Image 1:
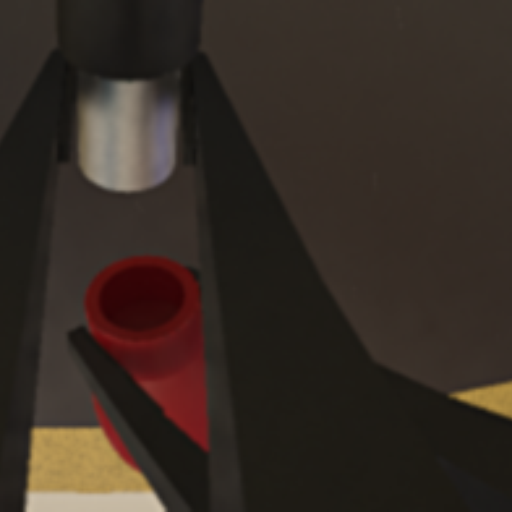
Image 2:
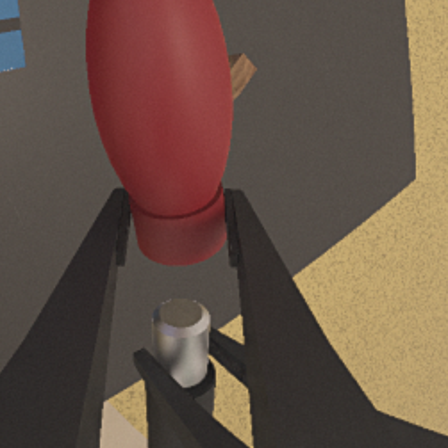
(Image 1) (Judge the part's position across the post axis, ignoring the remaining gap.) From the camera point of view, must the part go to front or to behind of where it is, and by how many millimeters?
To behind, 3.8 mm
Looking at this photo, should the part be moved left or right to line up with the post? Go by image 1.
It should be moved left.
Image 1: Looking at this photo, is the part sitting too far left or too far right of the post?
It's sitting too far right.
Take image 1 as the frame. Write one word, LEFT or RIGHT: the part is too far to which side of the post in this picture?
RIGHT
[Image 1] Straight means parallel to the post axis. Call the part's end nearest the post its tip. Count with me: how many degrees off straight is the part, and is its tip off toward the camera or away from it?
2 degrees, toward the camera.
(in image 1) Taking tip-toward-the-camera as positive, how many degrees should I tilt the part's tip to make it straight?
-2 degrees
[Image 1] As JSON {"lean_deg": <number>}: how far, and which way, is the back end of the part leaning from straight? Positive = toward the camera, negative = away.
{"lean_deg": -2}
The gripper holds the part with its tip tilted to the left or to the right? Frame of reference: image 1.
The tip is tilted to the left.
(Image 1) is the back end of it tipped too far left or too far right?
right
